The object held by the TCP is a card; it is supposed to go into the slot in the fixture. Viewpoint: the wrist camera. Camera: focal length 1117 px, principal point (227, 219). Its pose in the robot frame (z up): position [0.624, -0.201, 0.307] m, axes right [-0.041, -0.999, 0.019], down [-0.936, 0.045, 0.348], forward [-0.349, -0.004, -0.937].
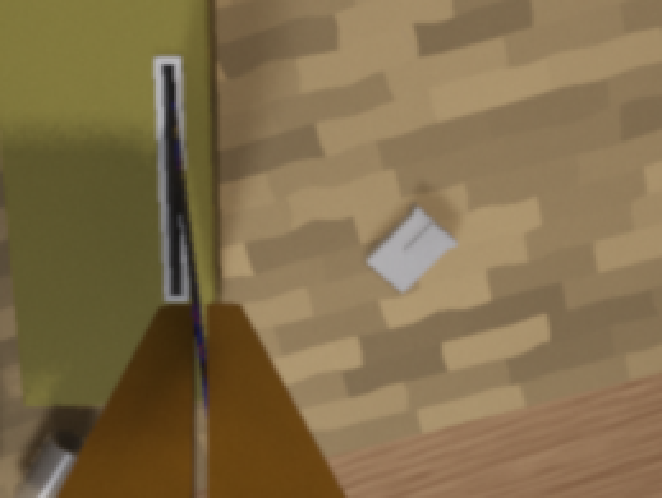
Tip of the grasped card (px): (188, 218)
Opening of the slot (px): (172, 184)
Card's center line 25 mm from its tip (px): (191, 248)
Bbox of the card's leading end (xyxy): [172, 108, 203, 323]
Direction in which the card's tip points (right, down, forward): [-0.06, -0.25, 0.97]
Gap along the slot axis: 3 mm
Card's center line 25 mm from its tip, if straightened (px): (187, 260)
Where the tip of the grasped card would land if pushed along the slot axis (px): (188, 214)
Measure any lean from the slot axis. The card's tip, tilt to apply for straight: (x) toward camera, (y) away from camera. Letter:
x
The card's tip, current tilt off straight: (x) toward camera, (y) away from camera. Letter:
y
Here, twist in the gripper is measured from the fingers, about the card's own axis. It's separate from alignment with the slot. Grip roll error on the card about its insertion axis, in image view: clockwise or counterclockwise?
counterclockwise
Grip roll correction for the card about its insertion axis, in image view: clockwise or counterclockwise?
clockwise
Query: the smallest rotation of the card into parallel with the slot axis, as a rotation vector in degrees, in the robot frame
[-2, -6, 0]
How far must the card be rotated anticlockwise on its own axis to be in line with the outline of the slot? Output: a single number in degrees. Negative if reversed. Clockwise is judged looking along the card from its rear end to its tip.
-5.1
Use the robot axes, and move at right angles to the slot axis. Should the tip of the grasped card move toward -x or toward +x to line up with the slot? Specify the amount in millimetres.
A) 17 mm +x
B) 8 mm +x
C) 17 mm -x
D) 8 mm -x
B
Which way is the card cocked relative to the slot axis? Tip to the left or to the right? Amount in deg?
Left, 1.8°
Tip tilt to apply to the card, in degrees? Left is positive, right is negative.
-1.8°
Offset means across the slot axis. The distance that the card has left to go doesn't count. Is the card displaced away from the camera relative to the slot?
Yes
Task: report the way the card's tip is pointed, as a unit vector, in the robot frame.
[-0.10, 0.04, -0.99]
